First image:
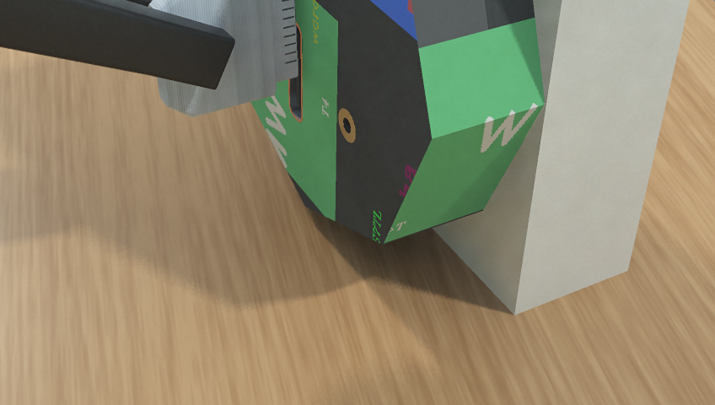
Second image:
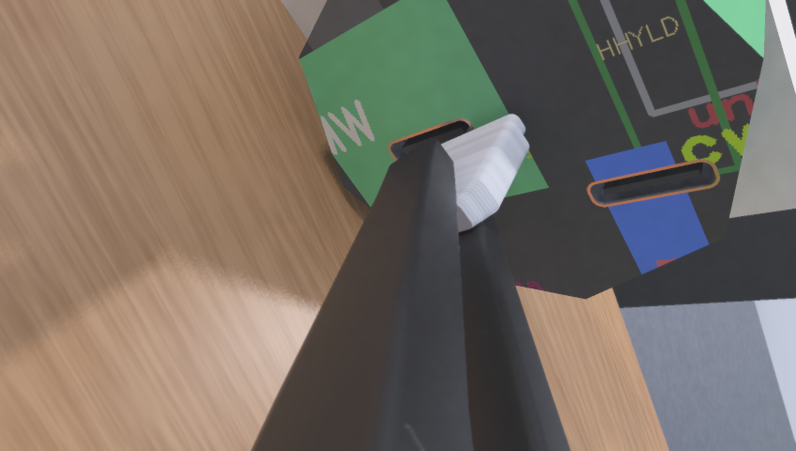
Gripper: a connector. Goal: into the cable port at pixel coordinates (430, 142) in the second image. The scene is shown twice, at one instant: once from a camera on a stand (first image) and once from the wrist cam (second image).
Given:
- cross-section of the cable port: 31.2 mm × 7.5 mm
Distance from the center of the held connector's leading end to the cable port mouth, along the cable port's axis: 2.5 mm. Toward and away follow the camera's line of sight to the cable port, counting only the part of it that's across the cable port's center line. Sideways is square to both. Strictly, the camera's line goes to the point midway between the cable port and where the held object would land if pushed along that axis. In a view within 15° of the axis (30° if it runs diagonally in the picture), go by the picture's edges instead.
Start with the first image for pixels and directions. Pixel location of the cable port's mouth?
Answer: (295, 71)
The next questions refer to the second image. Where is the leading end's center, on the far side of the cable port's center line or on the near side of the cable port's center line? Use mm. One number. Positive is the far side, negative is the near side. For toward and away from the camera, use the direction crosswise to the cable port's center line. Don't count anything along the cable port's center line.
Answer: -13.3
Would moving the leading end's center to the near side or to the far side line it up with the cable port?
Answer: far side
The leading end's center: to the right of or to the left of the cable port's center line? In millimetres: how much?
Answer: 11.3 mm right
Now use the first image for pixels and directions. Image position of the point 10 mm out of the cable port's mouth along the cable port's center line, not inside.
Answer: (263, 79)
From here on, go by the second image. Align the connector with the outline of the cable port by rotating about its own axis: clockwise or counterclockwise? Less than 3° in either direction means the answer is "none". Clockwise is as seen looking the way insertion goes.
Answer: clockwise
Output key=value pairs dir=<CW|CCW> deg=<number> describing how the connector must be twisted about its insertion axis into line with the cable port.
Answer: dir=CW deg=5
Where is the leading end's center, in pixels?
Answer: (477, 140)
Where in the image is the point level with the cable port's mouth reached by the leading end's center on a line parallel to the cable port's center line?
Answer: (480, 135)
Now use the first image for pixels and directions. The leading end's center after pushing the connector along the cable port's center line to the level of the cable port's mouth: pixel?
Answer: (299, 22)
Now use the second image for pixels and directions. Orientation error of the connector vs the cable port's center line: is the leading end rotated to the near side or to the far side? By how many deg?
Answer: 0°
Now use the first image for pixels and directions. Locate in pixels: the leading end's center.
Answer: (291, 24)
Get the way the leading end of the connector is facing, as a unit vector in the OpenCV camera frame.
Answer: [0.87, -0.28, 0.39]
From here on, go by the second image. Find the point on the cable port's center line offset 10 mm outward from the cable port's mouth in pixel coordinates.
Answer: (416, 161)
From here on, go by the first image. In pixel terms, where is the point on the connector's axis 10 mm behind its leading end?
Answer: (258, 32)
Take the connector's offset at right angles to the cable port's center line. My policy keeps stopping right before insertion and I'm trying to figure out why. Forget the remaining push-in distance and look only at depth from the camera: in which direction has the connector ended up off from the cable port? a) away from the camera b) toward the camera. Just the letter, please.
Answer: b
